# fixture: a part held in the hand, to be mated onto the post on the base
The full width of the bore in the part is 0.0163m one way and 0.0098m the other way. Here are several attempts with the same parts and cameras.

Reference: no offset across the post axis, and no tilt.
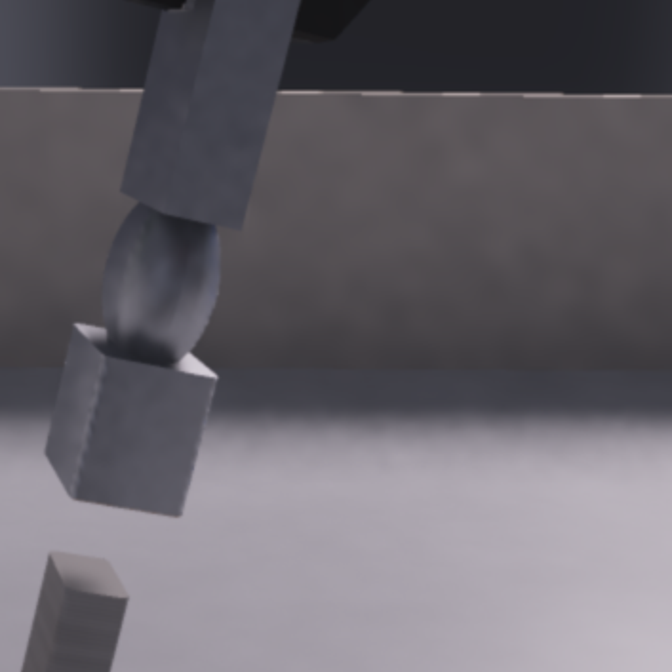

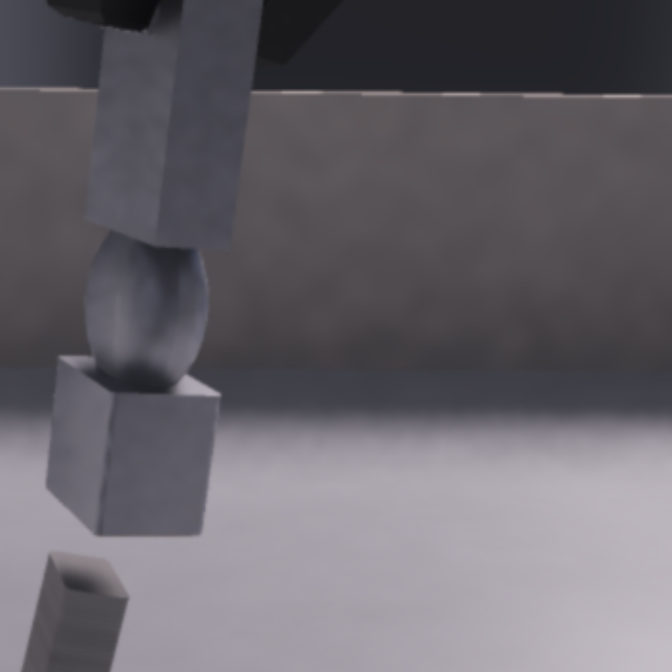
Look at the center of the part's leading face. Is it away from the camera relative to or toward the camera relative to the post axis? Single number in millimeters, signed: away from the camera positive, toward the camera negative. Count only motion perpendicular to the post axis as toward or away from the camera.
1
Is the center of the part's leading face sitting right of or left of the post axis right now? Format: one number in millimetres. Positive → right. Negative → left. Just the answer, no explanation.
2
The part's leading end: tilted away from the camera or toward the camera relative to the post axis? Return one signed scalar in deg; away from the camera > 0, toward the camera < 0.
1.6
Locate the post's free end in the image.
(88, 573)
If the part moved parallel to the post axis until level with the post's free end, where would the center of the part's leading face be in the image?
(104, 576)

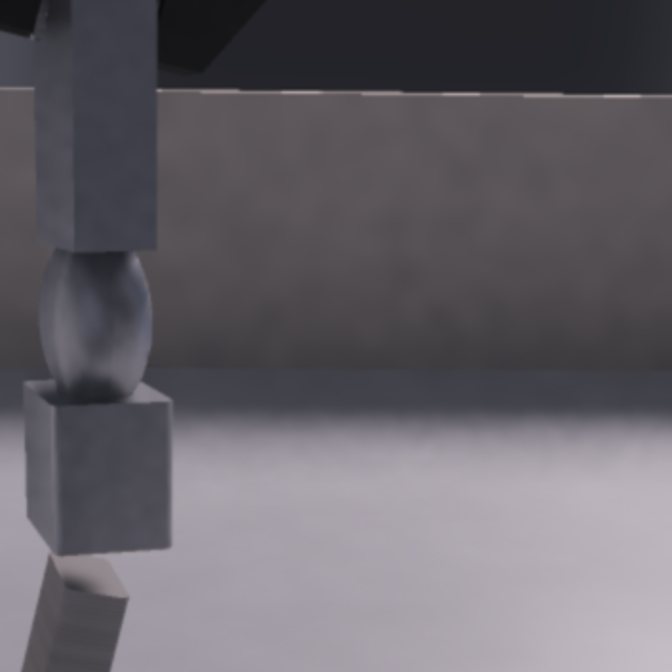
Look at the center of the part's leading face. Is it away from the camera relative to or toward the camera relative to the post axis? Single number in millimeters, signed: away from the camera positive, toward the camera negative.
-5
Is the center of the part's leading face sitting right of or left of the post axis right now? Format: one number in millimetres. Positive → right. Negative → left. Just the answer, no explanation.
0
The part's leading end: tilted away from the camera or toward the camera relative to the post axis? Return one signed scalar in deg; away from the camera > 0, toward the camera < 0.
-1.4
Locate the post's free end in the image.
(88, 573)
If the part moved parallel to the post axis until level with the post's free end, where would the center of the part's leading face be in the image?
(83, 585)

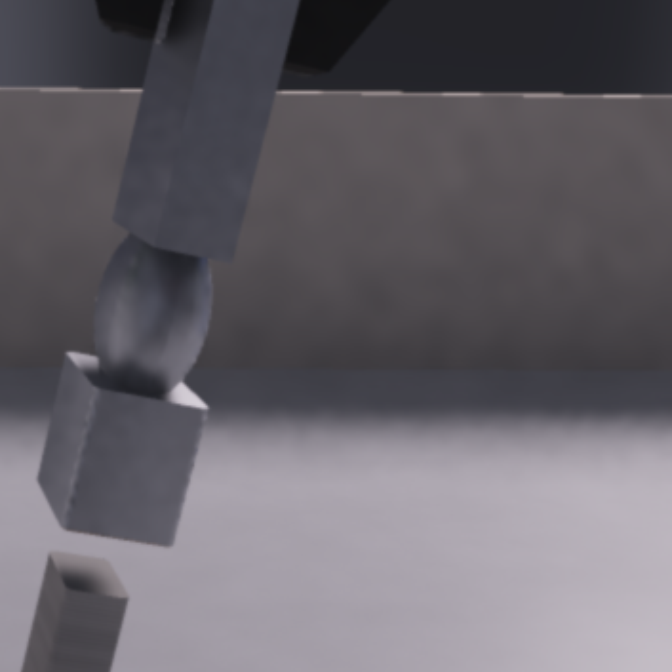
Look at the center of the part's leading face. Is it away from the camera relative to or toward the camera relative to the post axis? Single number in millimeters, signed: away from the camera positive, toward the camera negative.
0
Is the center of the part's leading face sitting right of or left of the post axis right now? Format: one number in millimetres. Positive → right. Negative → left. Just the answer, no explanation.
0
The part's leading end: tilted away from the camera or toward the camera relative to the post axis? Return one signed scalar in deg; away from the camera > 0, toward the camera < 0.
0.2
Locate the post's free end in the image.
(88, 573)
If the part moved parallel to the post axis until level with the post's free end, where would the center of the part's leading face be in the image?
(86, 574)

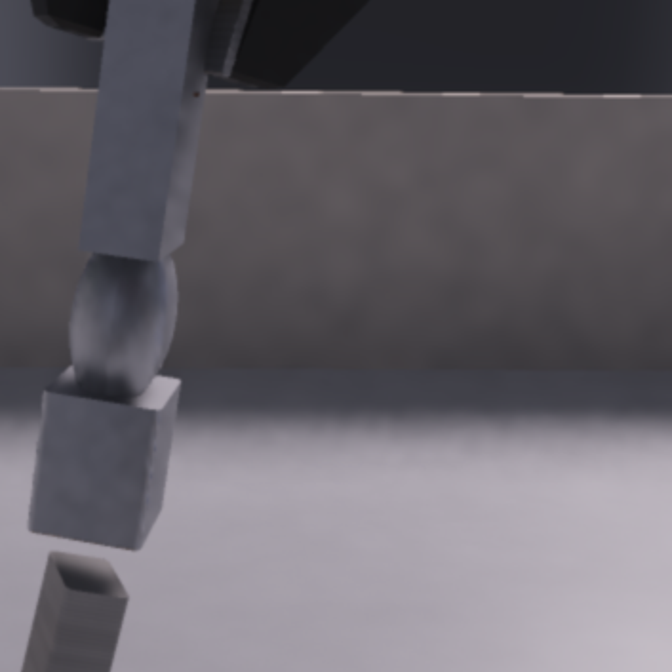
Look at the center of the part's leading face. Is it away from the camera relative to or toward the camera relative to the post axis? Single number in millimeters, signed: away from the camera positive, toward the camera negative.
2
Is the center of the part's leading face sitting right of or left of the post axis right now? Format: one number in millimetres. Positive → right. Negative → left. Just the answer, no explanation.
-1
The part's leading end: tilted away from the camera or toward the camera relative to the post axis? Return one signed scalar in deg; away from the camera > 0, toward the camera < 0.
1.4
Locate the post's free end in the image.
(88, 573)
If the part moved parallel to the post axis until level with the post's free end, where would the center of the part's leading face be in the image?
(85, 569)

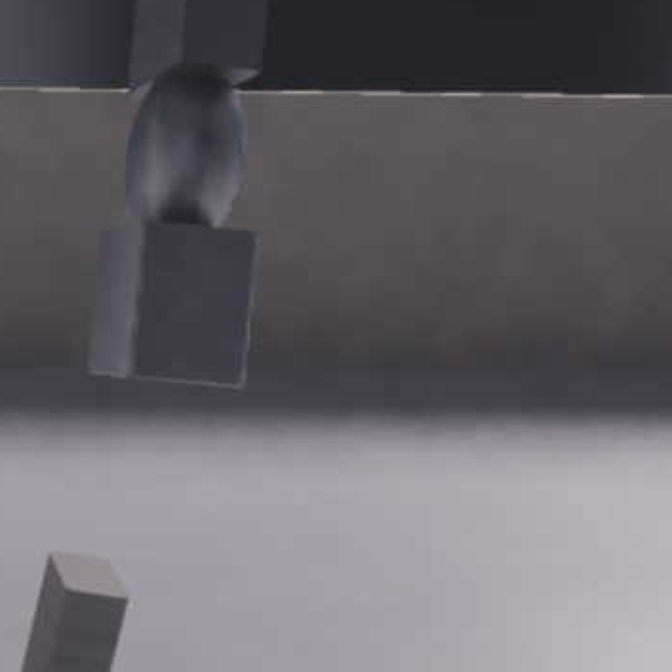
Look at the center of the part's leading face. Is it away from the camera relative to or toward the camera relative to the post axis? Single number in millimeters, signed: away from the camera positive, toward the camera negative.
-5
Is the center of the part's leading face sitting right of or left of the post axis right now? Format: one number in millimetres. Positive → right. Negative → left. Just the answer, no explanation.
3
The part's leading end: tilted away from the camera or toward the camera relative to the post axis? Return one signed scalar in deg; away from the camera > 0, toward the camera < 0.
-9.4
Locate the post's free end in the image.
(88, 573)
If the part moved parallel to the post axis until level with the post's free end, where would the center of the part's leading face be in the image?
(110, 590)

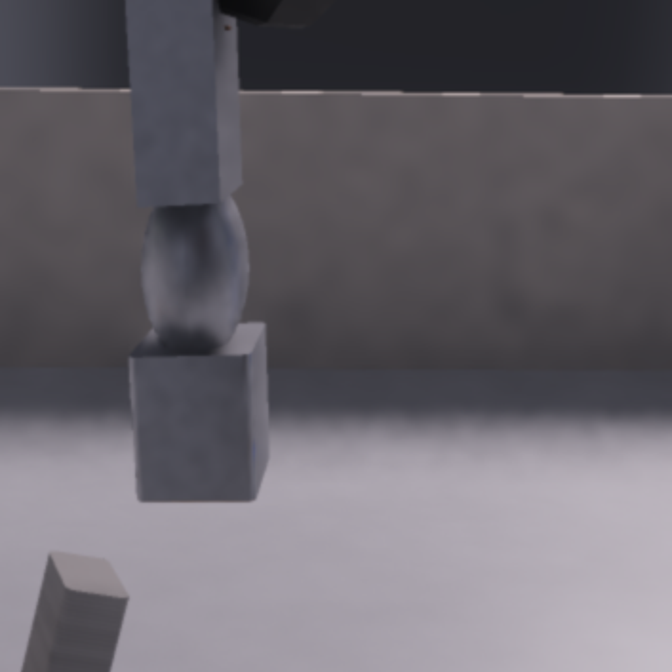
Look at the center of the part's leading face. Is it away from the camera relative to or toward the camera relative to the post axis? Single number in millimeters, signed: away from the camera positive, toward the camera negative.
0
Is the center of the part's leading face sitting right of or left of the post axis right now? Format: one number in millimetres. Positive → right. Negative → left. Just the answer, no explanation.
12
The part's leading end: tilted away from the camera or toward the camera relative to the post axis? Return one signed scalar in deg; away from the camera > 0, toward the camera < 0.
3.0
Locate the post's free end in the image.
(88, 573)
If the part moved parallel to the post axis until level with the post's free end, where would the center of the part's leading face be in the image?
(175, 596)

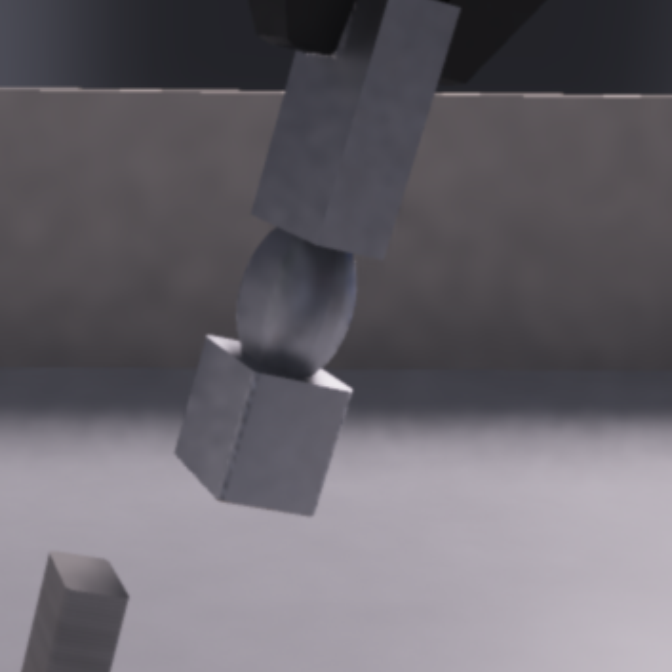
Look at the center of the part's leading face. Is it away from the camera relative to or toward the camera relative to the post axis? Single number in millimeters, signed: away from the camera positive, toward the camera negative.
20
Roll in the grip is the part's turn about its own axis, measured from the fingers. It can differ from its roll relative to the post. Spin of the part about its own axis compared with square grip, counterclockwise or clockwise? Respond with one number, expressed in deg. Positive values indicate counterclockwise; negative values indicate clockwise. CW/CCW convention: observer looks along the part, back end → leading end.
0.0
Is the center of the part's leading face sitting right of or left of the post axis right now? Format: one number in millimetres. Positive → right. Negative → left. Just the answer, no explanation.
18
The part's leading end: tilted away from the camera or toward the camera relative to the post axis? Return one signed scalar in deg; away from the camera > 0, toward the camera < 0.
1.3
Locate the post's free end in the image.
(88, 573)
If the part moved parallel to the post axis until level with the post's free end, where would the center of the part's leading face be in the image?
(219, 565)
